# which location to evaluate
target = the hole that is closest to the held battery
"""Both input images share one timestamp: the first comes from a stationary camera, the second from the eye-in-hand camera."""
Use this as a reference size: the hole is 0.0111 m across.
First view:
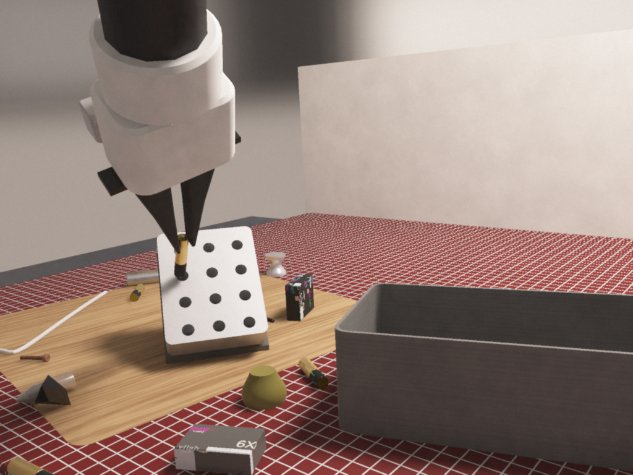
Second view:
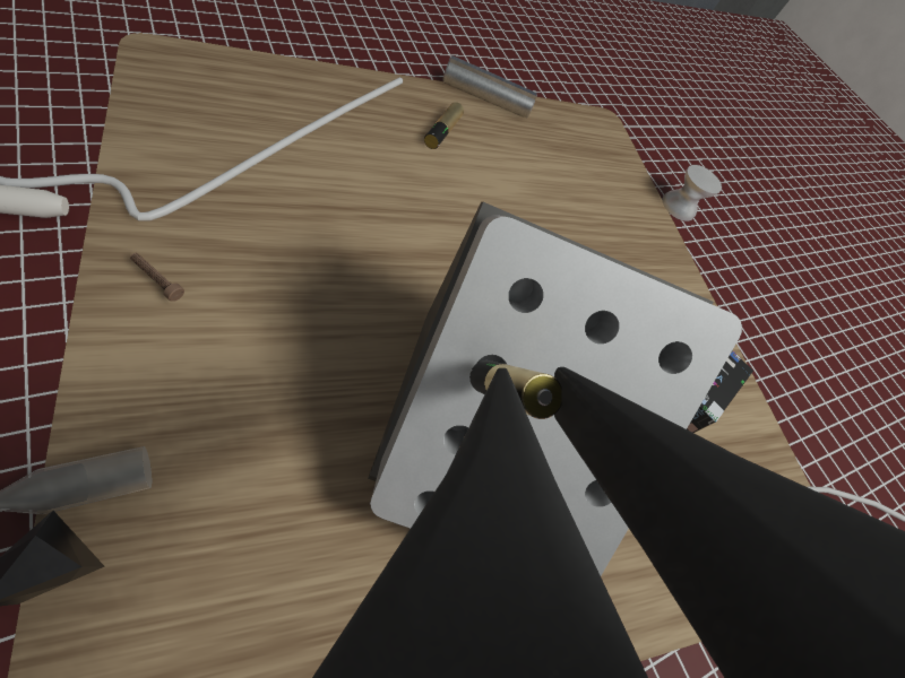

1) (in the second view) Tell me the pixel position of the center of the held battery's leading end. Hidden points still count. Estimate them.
(485, 376)

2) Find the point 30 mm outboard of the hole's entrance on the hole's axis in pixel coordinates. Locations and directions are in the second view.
(501, 407)

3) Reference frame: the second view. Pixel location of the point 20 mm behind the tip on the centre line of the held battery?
(507, 384)

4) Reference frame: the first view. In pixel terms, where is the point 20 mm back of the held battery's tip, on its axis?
(181, 257)

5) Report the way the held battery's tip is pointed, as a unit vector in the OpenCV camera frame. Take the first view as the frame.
[-0.20, 0.75, 0.63]

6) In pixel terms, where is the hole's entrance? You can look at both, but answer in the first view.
(182, 275)

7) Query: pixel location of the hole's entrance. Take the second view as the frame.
(491, 370)

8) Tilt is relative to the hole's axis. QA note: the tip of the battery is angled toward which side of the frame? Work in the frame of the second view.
Left

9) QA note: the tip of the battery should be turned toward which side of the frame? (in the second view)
Right

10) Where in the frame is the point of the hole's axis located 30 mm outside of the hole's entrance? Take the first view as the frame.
(181, 259)

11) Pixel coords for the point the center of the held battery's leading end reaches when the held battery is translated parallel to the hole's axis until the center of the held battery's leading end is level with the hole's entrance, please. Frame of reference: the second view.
(484, 370)

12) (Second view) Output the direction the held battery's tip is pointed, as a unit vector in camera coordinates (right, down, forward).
[-0.23, -0.03, 0.97]

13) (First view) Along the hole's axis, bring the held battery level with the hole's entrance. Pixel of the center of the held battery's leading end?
(180, 276)

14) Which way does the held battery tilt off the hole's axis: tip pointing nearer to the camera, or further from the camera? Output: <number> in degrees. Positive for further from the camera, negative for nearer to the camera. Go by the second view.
10

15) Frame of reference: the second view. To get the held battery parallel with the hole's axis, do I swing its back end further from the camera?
Yes

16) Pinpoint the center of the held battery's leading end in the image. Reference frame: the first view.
(179, 273)

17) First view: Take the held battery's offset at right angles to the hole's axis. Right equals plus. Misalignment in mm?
-2.2 mm
